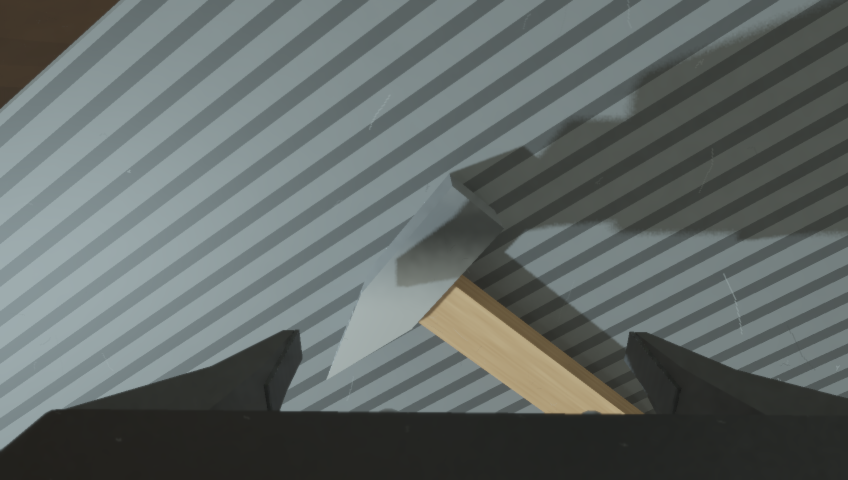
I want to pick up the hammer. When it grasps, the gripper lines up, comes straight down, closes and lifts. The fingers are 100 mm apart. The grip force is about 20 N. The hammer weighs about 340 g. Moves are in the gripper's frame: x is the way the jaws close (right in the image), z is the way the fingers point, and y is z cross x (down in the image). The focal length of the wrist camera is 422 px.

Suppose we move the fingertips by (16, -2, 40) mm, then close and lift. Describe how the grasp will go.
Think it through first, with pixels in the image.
Open fingertips: (370, 281) and (623, 282)
Their height above the table: 10 mm
Way in: a finger hits the hammer at (365, 308).
Answer: A finger hits the hammer on the way in.
